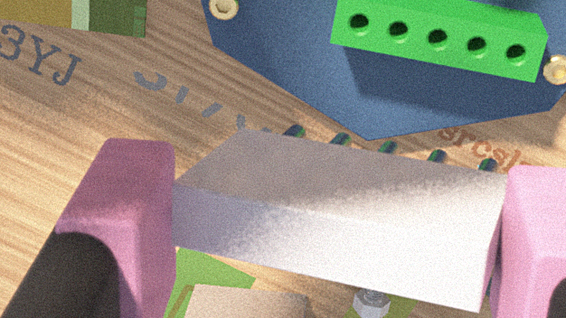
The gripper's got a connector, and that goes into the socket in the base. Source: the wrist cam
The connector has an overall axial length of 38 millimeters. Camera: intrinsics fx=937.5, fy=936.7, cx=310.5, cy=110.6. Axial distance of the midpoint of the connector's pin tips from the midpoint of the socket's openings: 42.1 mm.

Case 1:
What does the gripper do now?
Tilt the connector's back end 13.0 deg to the right and 7.7 deg further from the camera, pivoting on its leading end. Turn it 7.2 deg clockwise, as seen from its back end. Shift the connector 10 mm to the right and 3 mm nearer to the camera. Then slide it straight in.
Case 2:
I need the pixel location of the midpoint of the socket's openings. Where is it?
(437, 39)
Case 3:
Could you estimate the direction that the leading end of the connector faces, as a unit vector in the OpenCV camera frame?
[0.31, -0.28, 0.91]
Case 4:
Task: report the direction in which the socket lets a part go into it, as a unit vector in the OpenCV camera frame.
[0.08, -0.40, 0.91]
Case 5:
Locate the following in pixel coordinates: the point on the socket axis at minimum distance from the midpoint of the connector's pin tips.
(450, 126)
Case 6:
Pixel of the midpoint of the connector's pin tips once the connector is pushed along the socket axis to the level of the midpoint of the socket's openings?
(390, 59)
